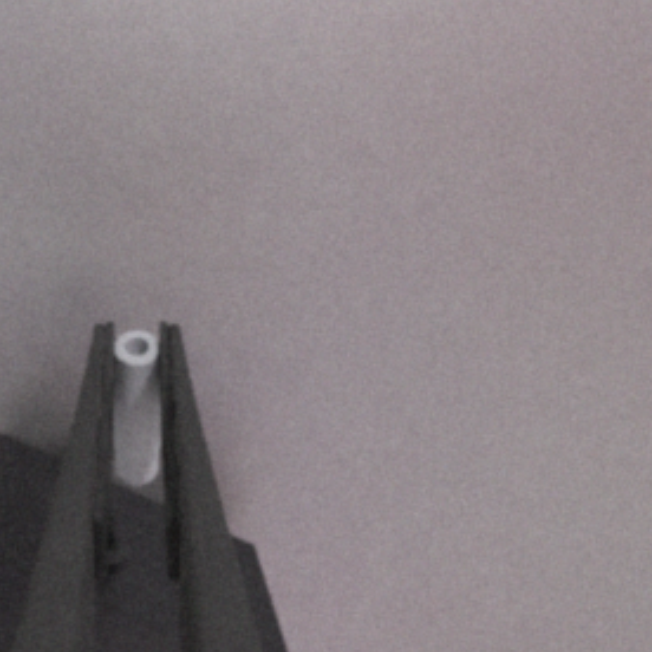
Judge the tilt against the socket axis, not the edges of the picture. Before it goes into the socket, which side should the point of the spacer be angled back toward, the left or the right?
It should be angled back toward the left.
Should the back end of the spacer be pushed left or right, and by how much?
Right, 19.1°
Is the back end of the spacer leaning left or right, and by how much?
Left, 19.1°
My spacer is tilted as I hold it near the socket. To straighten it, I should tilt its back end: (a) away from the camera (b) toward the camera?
a
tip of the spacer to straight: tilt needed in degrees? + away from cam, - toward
-25.3°
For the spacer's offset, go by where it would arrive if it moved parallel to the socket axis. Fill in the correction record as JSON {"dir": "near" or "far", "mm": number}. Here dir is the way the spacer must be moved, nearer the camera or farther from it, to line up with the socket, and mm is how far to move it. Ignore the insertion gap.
{"dir": "far", "mm": 2.1}
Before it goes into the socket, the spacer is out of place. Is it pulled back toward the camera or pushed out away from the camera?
Pulled back
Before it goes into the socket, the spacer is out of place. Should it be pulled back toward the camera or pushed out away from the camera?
Pushed out
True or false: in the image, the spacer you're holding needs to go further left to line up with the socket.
True
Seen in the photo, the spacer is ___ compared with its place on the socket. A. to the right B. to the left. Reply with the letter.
A
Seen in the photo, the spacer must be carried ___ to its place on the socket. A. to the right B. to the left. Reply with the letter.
B
